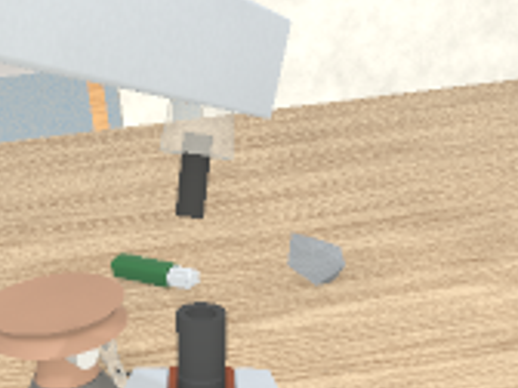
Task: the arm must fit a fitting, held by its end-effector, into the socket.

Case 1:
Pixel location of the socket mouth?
(201, 312)

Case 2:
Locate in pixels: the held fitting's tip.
(189, 217)

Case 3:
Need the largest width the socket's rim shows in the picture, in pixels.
31 px

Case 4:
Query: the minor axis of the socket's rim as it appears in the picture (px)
13 px

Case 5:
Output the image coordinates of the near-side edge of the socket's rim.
(201, 319)

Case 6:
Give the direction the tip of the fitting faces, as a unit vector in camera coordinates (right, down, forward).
[-0.12, 0.97, 0.22]

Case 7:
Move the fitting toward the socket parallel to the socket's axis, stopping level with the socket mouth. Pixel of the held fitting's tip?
(189, 309)

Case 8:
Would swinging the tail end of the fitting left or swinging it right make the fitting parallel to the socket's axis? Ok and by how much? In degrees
Left, 6°

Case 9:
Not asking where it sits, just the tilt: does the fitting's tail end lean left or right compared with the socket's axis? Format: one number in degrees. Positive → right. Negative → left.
6

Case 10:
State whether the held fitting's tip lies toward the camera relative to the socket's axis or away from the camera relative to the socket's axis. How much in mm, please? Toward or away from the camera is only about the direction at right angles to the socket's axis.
Away, 1 mm

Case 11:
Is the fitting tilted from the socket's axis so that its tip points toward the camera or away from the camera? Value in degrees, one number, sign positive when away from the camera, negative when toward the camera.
-18

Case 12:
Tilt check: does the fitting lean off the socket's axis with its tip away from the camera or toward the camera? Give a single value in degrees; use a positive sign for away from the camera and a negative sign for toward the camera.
-18
